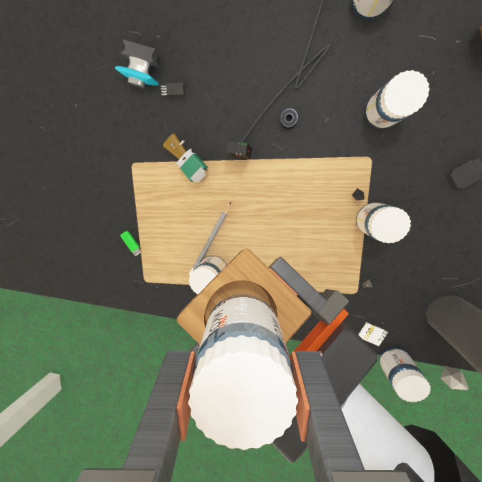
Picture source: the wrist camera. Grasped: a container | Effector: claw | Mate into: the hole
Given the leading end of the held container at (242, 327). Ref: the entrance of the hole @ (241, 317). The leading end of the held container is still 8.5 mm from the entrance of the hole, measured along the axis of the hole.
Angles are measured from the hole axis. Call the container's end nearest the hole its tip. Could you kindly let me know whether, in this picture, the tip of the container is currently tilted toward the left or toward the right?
The tip is tilted toward the right.
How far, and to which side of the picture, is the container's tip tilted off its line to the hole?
7° to the right
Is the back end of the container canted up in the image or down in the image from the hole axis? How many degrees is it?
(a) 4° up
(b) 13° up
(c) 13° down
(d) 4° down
c
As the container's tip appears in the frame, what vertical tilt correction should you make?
Tip tilted down
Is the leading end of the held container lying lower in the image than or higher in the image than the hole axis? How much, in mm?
Lower, 4.3 mm
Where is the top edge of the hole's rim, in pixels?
(241, 280)
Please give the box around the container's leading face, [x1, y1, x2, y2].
[210, 296, 275, 356]
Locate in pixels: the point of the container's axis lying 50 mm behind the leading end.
(243, 379)
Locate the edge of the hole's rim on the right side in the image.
(277, 316)
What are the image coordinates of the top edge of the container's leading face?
(242, 295)
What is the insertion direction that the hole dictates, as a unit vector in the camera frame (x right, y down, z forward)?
[-0.11, 0.09, 0.99]
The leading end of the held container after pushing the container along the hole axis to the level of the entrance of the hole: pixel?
(241, 323)
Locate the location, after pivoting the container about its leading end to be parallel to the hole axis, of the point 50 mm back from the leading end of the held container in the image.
(256, 355)
